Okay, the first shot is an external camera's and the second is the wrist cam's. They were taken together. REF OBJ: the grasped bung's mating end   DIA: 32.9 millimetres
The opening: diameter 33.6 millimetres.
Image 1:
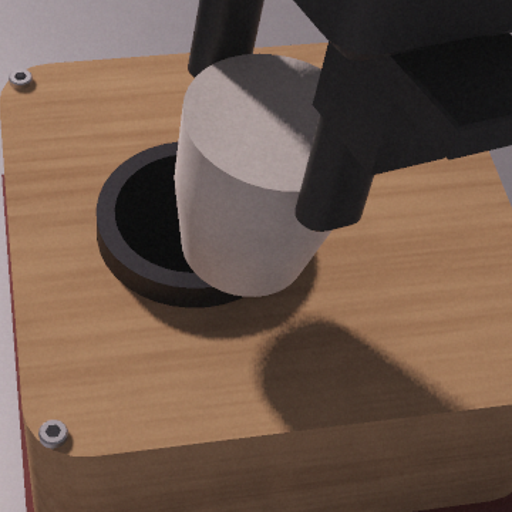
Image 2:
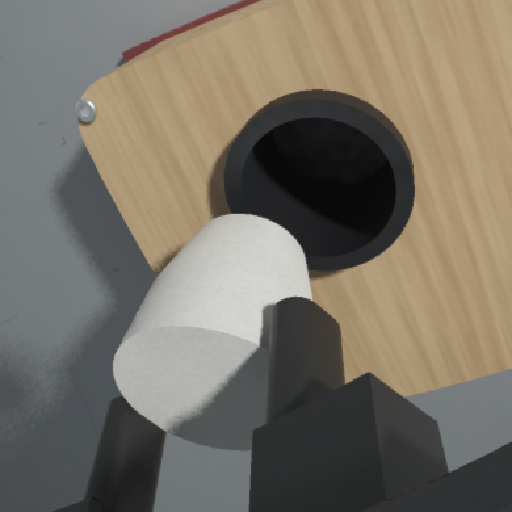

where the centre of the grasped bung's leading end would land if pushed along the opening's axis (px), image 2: [256, 240]
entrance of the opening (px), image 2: [317, 191]
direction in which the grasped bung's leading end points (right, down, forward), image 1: [-0.18, 0.67, 0.72]
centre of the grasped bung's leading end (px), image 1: [243, 246]
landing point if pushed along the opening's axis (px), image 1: [241, 274]
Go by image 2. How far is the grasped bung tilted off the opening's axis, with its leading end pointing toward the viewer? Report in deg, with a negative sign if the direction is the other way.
5
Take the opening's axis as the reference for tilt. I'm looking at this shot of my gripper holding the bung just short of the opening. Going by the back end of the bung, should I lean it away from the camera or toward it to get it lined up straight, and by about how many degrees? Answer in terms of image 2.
Toward the camera, 5°
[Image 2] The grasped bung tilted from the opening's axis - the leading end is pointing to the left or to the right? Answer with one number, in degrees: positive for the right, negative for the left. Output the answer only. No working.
-4
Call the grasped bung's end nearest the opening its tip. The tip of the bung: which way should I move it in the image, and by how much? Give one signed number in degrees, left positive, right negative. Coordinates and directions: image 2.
-4°
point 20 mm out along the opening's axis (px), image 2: [305, 240]
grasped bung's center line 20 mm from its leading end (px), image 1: [261, 180]
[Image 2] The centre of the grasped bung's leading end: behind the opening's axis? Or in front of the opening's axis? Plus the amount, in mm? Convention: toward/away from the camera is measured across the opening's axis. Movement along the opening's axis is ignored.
17.1 mm behind
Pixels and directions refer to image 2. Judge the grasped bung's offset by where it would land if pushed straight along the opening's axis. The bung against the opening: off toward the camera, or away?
away
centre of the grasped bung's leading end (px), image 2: [247, 261]
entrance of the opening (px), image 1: [193, 210]
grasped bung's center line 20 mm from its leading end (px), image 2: [229, 328]
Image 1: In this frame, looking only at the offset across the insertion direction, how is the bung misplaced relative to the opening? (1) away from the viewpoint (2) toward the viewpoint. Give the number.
2
